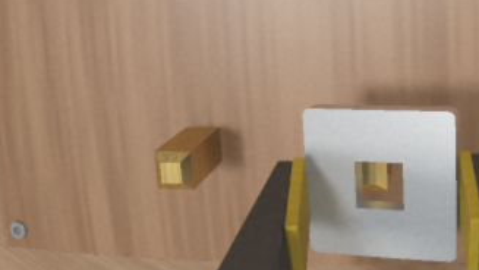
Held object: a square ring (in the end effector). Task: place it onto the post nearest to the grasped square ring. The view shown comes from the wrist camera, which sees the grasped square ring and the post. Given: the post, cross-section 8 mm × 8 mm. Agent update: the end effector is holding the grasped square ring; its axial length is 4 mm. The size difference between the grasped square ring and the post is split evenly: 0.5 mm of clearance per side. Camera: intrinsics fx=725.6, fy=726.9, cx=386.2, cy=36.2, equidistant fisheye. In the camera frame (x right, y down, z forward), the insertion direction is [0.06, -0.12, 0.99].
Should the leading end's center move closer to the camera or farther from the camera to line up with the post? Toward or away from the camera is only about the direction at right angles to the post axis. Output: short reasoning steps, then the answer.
Leading end at (385, 178), post at (365, 174)
Gap along the axis ≈ 4.4 mm
Pushed straight on, it lands at (387, 171)
Its miss has a component of 7.7 px closer to the camera
Scale that way ≈ 4.98 px/mm
Offset = 7.7 / 4.98 = 1.5 mm
=> Farther
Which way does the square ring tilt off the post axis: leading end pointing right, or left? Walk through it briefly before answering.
Leading end at (385, 178)
10 mm back along its center line: (370, 195)
If it were straight, that would be at (381, 196)
The difference has a component of 11.3 px left
At about 5.86 px/mm, that's 11.3 / 5.86 = 1.9 mm
Its back end leans asin(1.9 / 10) = 11° that way, so its leading end points right
=> Right
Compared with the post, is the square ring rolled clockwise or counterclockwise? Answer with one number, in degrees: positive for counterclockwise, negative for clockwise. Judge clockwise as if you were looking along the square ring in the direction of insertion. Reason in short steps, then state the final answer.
Across its leading end, its midline runs from (314, 175) to (460, 181)
Matched to the post, that would run from (314, 175) to (460, 181)
So it's rolled about 0°
=> 0
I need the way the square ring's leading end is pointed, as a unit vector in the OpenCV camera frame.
[0.26, -0.11, 0.96]
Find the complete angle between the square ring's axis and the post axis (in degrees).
11°
